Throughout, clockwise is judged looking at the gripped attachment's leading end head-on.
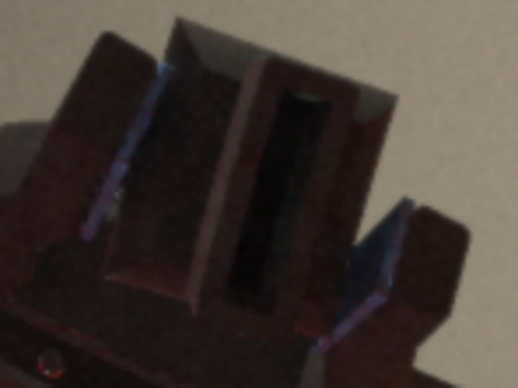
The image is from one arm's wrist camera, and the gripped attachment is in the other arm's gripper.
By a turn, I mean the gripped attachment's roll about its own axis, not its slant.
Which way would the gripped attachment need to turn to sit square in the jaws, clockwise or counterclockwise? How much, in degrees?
10° clockwise
